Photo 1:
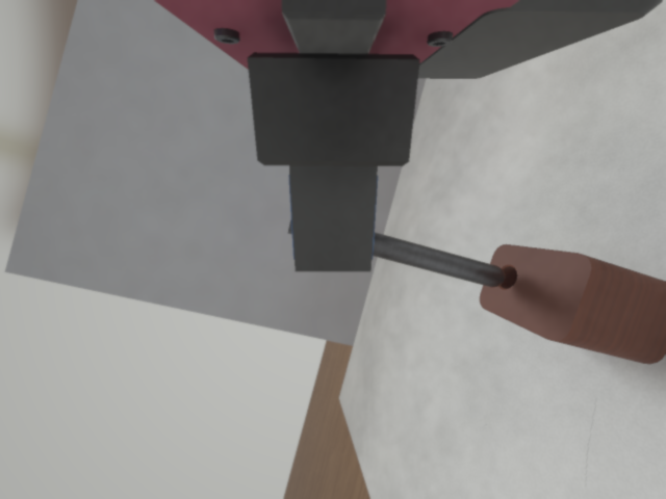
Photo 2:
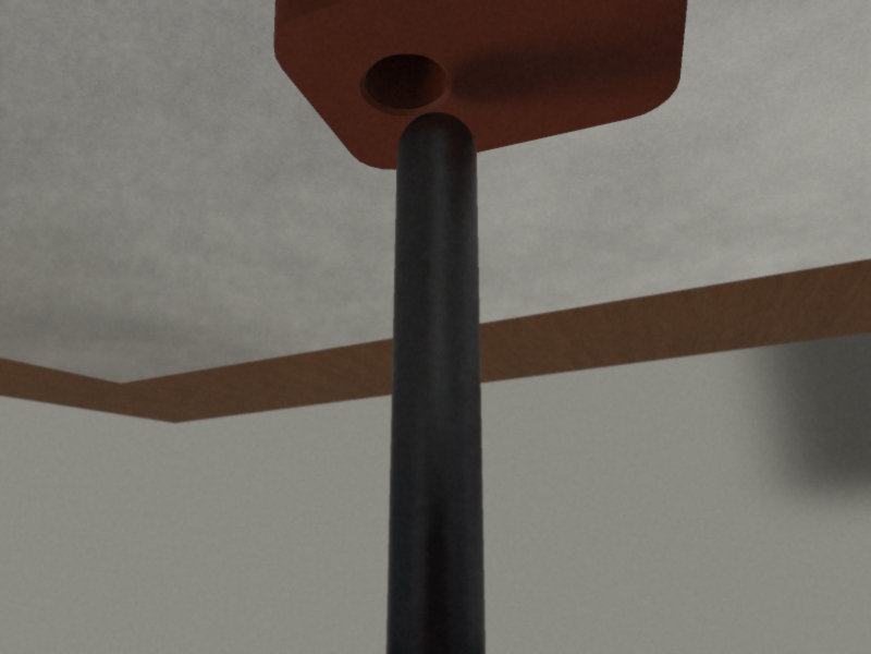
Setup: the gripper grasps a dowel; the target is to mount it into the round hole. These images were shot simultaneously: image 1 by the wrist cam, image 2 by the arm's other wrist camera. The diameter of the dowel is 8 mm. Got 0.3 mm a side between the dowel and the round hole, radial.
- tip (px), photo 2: (436, 119)
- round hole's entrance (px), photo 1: (506, 277)

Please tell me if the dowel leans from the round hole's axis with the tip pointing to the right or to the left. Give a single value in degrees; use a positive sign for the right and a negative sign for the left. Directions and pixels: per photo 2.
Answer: 3

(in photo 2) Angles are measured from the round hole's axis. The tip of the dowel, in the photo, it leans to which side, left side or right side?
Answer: right
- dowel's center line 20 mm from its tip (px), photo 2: (436, 306)
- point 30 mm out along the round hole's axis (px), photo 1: (433, 256)

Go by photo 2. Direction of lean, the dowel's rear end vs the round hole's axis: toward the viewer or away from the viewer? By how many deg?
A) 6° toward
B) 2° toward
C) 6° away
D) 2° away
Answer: D
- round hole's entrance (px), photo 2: (406, 87)
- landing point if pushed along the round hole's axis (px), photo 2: (434, 86)
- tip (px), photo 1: (501, 278)
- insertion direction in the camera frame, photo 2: [-0.05, -0.95, 0.30]
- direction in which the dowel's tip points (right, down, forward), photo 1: [0.96, 0.25, 0.12]
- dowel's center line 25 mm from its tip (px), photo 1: (437, 261)

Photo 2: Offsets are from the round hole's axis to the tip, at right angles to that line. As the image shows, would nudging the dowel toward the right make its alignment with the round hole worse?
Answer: Yes
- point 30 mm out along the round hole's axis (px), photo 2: (417, 368)
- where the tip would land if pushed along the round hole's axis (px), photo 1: (511, 281)

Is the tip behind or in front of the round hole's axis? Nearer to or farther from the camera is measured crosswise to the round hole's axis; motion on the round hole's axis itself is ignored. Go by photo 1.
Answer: in front

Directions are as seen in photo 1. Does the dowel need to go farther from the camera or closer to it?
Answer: Farther from the camera, by 2.8 mm.

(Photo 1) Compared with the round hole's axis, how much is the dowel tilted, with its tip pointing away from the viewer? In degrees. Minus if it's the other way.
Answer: -3
